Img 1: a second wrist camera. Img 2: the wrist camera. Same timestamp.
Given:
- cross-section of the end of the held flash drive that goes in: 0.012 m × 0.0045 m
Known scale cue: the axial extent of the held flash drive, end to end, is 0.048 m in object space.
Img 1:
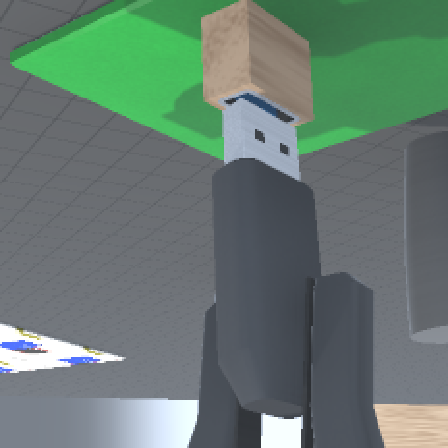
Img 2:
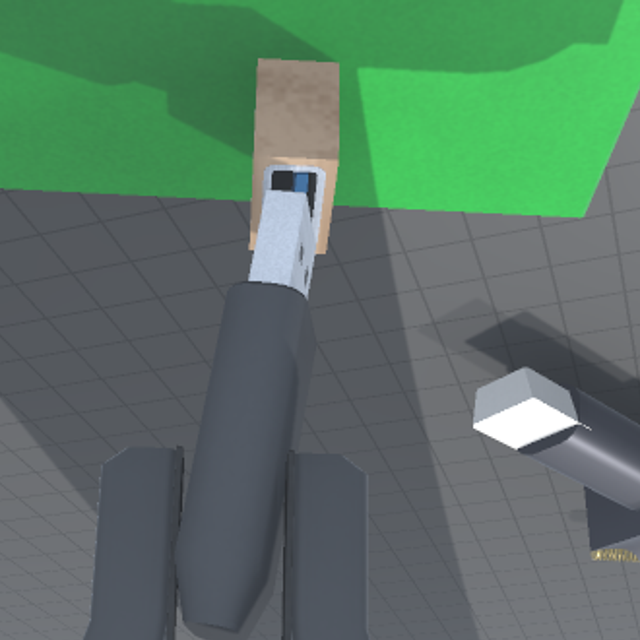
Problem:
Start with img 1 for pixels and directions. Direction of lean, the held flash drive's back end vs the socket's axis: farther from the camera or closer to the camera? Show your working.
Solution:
If it were straight, the held flash drive would be seen about 65° from end-on
It's seen about 53° from end-on
Its back end leans 65 - 53 = 12° closer to the camera, so its tip points farther from the camera
Answer: Closer
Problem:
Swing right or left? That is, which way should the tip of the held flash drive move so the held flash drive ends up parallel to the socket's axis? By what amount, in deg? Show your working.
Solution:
Tip at (260, 119)
30 mm back along its center line: (270, 291)
If it were straight, that would be at (268, 305)
The difference has a component of 3.0 px right
At about 6.88 px/mm, that's 3.0 / 6.88 = 0.4 mm
Its back end leans asin(0.4 / 30) = 1° that way, so its tip points left
Answer: Right, 1°
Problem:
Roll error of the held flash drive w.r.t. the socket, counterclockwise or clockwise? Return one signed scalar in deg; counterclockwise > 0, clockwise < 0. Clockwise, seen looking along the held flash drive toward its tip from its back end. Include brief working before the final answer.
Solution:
Across its tip, its midline runs from (250, 126) to (269, 112)
Matched to the socket, that would run from (248, 125) to (271, 113)
So it's rolled about 9° counterclockwise
Answer: 9
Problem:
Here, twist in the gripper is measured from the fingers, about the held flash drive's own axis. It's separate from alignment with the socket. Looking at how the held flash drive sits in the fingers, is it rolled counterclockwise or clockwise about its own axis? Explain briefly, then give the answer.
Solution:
Across its tip, its midline runs from (250, 126) to (269, 112)
Square in the fingers, that would run from (248, 124) to (271, 113)
So it's rolled about 10° counterclockwise
Answer: Counterclockwise
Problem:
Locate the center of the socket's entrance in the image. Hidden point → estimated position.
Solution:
(260, 110)
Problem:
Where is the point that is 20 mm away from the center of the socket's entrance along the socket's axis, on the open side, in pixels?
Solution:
(265, 232)
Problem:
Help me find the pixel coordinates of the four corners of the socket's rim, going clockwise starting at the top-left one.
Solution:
(222, 101), (248, 91), (295, 119), (271, 127)
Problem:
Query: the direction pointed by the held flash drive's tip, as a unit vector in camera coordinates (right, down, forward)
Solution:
[-0.08, -0.90, 0.43]
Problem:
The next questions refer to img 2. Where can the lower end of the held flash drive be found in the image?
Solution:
(292, 218)
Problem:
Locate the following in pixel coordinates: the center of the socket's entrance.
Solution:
(291, 207)
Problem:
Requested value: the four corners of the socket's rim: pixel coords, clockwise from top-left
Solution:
(272, 169), (318, 172), (309, 242), (267, 240)
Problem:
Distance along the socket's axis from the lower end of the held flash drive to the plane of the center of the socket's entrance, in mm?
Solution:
1.5 mm
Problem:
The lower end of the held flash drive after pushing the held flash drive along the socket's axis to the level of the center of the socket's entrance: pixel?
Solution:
(292, 207)
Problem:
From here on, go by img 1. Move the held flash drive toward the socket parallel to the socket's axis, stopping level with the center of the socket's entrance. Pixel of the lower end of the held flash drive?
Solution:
(259, 110)
